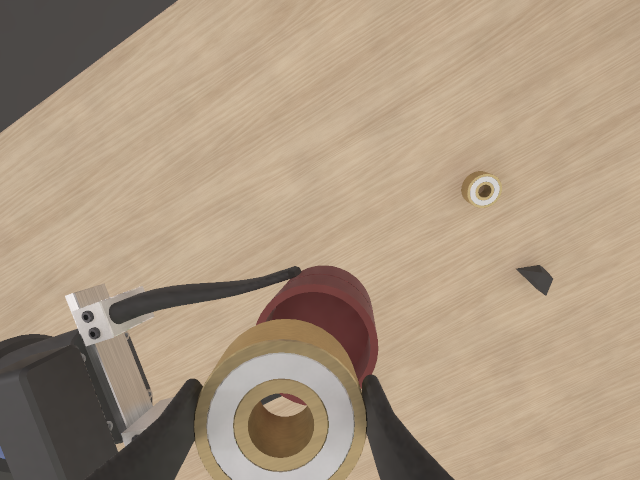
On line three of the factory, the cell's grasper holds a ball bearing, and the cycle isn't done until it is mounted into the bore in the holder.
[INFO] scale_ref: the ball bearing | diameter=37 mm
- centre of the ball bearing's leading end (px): [285, 389]
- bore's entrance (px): [314, 346]
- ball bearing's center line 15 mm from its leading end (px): [281, 420]
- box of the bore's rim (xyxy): [260, 292, 370, 399]
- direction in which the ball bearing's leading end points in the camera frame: [-0.04, -0.04, 1.00]
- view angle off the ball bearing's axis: 24 degrees
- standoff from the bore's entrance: 31.2 mm
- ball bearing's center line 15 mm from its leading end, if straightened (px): [272, 423]
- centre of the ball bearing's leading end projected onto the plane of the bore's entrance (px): [302, 345]
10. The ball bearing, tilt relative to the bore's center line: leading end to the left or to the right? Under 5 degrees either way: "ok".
left
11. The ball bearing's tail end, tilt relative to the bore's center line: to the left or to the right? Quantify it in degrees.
right, 6 degrees
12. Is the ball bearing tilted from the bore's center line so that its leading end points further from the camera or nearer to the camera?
further
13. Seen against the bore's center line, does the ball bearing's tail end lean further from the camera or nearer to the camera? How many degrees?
nearer, 5 degrees
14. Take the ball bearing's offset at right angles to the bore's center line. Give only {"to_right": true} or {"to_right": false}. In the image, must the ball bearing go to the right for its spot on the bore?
{"to_right": true}
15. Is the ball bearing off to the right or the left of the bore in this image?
The left
